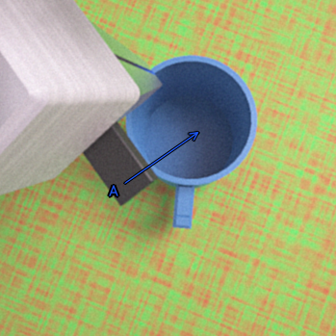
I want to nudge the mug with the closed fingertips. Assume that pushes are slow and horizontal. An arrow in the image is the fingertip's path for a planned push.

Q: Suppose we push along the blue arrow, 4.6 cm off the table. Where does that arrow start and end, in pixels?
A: From (125, 183) to (197, 132)

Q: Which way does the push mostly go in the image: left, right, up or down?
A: right

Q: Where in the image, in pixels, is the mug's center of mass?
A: (188, 140)

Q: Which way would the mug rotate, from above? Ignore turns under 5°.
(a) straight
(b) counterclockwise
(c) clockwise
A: a
